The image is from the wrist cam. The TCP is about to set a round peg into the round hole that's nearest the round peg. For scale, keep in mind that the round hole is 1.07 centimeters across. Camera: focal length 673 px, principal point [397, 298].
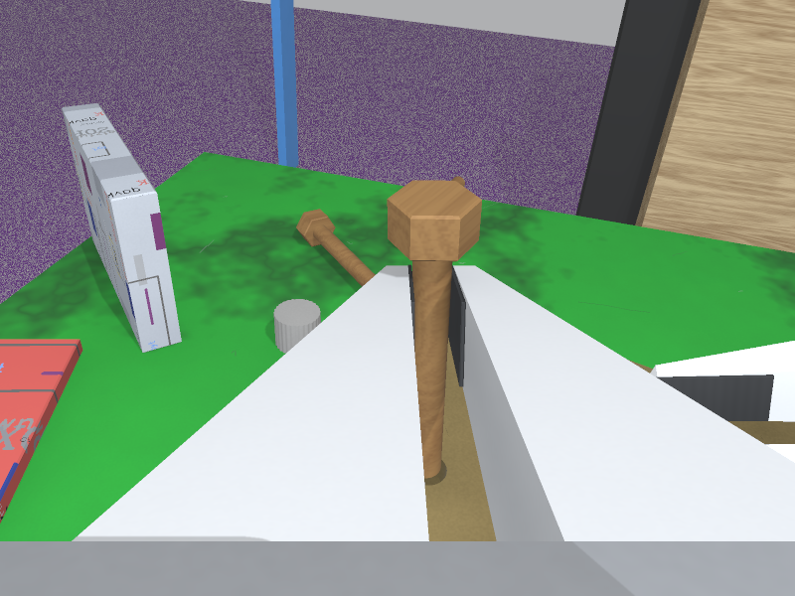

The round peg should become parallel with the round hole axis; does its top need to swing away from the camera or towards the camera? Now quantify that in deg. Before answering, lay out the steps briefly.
If it were straight, the round peg would be seen about 41° from end-on
It's seen about 41° from end-on
Its top leans 41 - 41 = 0°
=> 0°

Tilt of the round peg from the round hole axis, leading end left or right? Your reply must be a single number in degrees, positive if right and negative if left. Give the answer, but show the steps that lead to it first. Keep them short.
Leading end at [425, 465]
50 mm back along its center line: [430, 311]
If it were straight, that would be at [443, 310]
The difference has a component of 12.4 px left
At about 4.6 px/mm, that's 12.4 / 4.6 = 2.7 mm
Its top leans asin(2.7 / 50) = 3° that way, so its leading end points right
=> 3

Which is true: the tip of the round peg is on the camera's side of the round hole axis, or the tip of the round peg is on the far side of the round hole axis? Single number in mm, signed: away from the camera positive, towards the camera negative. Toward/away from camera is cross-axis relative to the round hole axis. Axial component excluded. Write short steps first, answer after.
Leading end at [425, 465], round hole at [426, 469]
Gap along the axis ≈ 1.6 mm
Pushed straight in, it lands at [424, 469]
Its miss has a component of 0.8 px towards the camera
Scale that way ≈ 2.97 px/mm
Offset = 0.8 / 2.97 = 0.3 mm
=> -0.3

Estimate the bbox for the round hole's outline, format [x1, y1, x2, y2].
[406, 453, 446, 485]

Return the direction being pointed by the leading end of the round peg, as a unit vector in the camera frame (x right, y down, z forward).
[0.00, 0.82, 0.58]

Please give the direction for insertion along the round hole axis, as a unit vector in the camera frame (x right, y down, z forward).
[-0.05, 0.82, 0.57]

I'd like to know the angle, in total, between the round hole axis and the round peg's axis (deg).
3°
